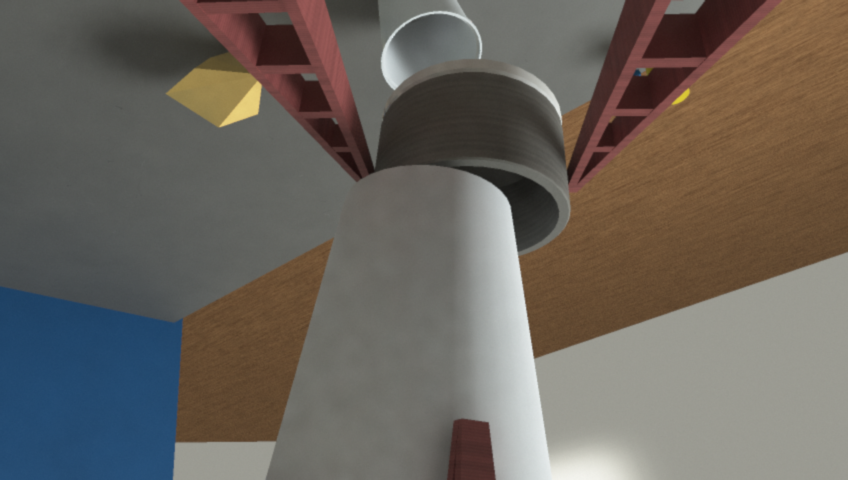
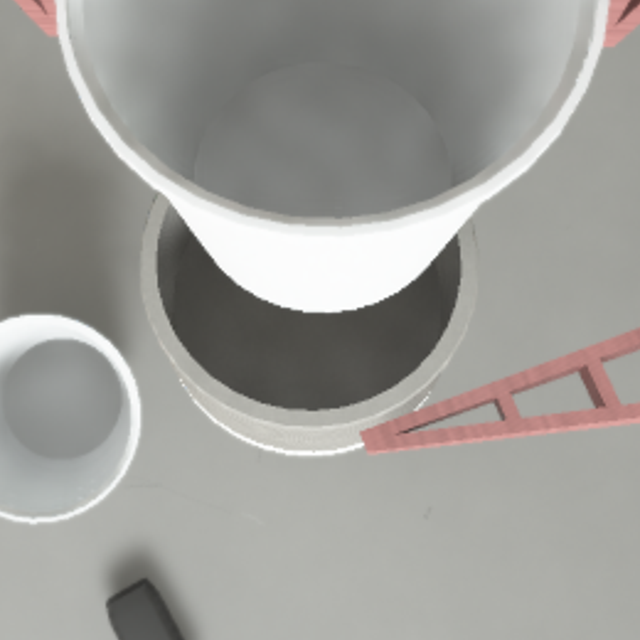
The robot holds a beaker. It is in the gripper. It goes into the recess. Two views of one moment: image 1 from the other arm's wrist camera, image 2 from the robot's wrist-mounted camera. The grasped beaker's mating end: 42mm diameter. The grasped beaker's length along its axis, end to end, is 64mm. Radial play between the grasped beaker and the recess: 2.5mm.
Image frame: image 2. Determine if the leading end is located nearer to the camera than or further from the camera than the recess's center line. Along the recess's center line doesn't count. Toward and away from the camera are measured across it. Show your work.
Image 2: leading end at [321, 180], recess at [306, 257]
Image 1: leading end at [427, 215], recess at [467, 220]
Let g be the gap along the axis, d the offset away from image 2's camera, and s the offset to the right in image 2
s ≈ 1.9 mm
In image 2 it looks 12.0 mm out along the axis: 0.28 g + 0.96 d - 0.02 s = 12.0
In image 1 it looks -1.1 mm out along the axis: 0.86 g - 0.19 d - 0.48 s = -1.1
Solving: g = 2.4 mm, d = 11.8 mm
Answer: Further

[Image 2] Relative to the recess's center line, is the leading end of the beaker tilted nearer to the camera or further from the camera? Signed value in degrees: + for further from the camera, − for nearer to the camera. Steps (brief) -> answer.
Leading end at [321, 180]
50 mm back along its center line: [324, 34]
If it were straight, that would be at [327, 30]
The difference has a component of 4.0 px nearer to the camera
At about 7.72 px/mm, that's 4.0 / 7.72 = 0.5 mm
Its back end leans asin(0.5 / 50) = 1° that way, so its leading end points further from the camera
Answer: 1

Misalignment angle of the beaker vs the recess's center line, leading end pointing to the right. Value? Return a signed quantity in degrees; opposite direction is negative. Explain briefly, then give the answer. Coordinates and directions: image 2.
Leading end at [321, 180]
50 mm back along its center line: [324, 34]
If it were straight, that would be at [327, 30]
The difference has a component of 3.1 px to the left
At about 8.72 px/mm, that's 3.1 / 8.72 = 0.4 mm
Its back end leans asin(0.4 / 50) = 0° that way
Answer: 0

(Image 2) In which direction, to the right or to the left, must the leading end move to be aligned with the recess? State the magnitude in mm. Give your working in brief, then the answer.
Leading end at [321, 180], recess at [306, 257]
Gap along the axis ≈ 2.4 mm
Pushed straight in, it lands at [320, 185]
Its miss has a component of 12.5 px to the right
Scale that way ≈ 6.42 px/mm
Offset = 12.5 / 6.42 = 1.9 mm
Answer: 1.9 mm left
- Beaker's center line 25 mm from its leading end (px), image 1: [421, 308]
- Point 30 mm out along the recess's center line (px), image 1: [465, 329]
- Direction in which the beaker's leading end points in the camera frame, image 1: [0.06, -0.88, 0.46]
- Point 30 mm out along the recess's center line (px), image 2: [307, 192]
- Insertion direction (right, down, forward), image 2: [0.09, 0.36, 0.93]
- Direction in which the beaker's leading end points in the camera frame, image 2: [0.10, 0.35, 0.93]
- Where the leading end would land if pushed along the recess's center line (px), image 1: [427, 207]

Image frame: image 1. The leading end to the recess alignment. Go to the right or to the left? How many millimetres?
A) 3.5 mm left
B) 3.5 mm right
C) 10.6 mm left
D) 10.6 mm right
D

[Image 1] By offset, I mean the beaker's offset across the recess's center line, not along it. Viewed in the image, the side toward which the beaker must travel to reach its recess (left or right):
Right
